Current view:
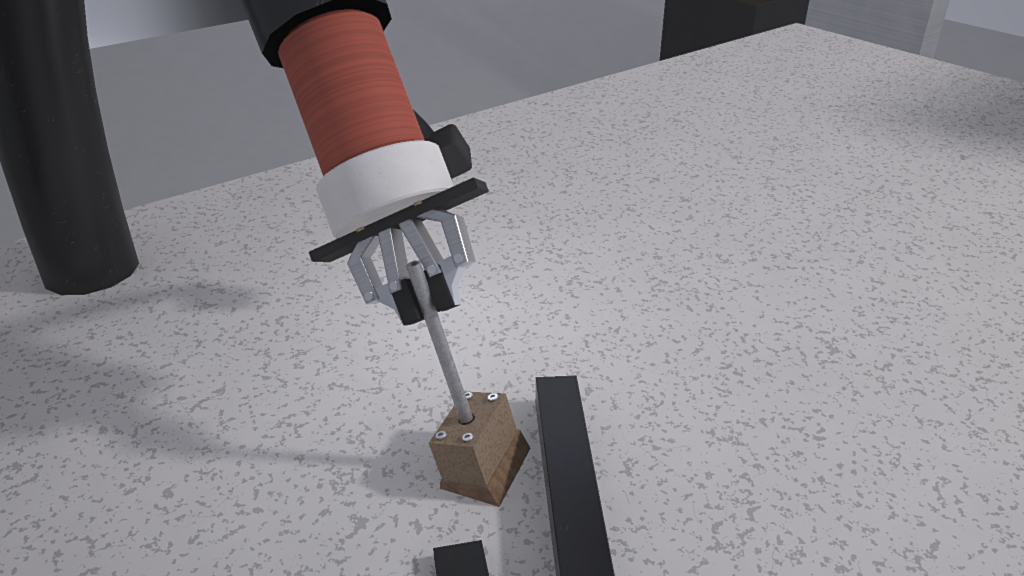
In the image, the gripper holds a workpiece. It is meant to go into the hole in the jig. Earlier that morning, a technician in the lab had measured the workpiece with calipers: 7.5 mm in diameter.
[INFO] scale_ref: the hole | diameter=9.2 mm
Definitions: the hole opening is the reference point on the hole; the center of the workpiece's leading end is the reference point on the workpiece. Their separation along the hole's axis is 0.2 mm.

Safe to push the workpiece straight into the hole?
Yes. It's lined up and straight, so push it straight in.
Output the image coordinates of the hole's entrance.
(466, 419)
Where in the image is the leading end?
(466, 418)
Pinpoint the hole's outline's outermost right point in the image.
(474, 416)
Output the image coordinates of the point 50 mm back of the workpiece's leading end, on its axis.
(440, 344)
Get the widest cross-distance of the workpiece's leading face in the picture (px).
14 px
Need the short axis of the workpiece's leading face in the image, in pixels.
8 px
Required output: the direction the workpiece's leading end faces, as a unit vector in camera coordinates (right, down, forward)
[0.25, 0.86, 0.45]
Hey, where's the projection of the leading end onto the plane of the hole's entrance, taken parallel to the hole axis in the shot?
(466, 419)
